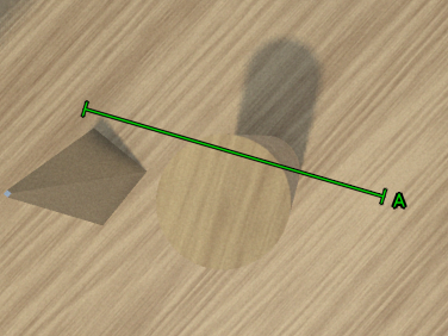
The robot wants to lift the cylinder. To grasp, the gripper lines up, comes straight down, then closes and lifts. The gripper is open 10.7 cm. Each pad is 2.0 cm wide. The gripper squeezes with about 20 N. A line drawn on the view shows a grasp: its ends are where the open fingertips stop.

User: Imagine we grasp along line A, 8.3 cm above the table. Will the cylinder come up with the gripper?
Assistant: Yes.
